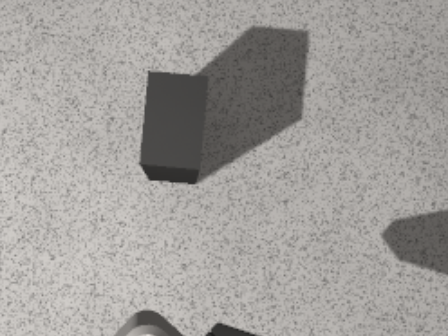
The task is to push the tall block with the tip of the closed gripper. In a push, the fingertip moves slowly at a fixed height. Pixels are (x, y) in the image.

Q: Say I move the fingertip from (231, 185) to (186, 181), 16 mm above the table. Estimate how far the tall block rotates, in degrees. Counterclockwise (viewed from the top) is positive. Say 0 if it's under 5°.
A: -21
